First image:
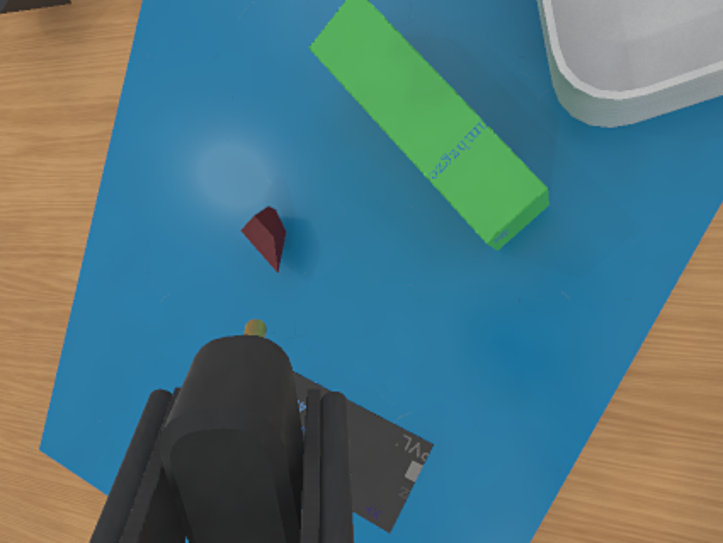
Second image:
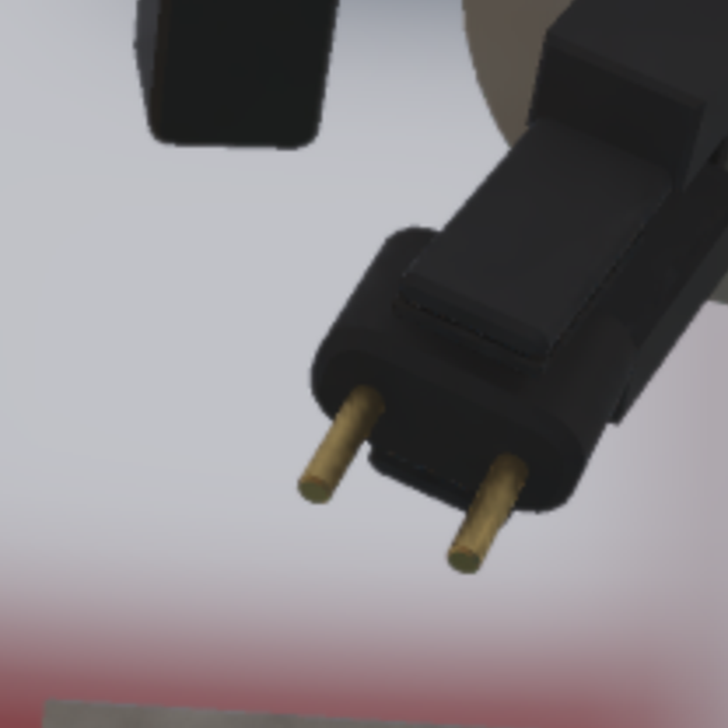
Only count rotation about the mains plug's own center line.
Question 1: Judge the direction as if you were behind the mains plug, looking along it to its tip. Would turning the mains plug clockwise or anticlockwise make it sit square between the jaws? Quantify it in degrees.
clockwise, 7°
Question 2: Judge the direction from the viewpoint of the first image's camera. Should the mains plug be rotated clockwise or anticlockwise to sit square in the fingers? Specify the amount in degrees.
clockwise, 7°
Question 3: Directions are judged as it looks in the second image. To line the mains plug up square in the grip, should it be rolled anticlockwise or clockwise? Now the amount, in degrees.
anticlockwise, 7°
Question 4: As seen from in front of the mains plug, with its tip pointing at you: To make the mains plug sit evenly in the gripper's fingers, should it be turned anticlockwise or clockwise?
anticlockwise
